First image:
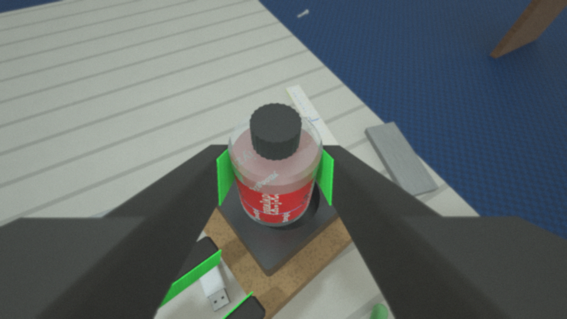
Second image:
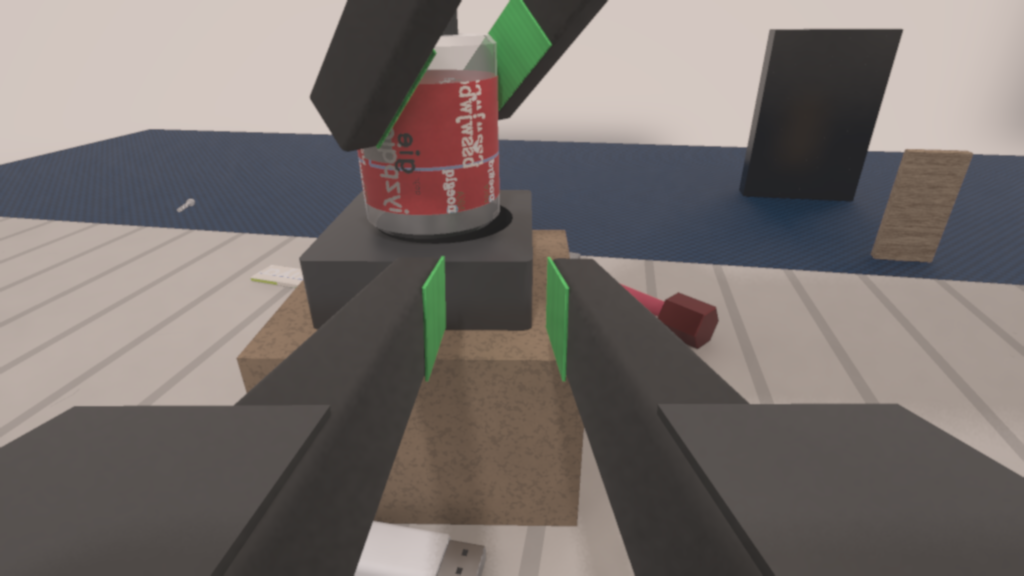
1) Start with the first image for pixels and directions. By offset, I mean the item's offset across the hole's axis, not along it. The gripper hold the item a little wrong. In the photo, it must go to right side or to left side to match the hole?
Right side
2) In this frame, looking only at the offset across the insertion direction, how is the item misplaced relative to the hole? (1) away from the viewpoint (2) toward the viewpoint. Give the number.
2
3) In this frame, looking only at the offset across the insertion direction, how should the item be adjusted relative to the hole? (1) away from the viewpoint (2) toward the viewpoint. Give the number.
1
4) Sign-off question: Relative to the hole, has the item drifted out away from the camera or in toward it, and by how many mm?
In toward the camera, 1 mm
